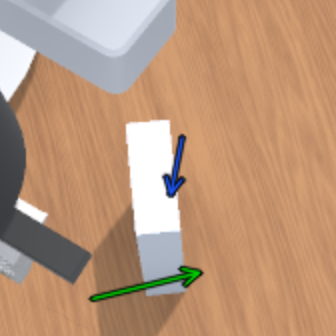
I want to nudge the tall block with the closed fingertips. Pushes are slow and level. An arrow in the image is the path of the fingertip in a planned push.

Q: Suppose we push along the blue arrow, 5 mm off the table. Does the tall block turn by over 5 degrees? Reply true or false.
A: false

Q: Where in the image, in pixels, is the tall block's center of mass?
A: (157, 211)

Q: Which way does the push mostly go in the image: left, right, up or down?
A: down

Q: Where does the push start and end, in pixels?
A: From (182, 137) to (170, 193)
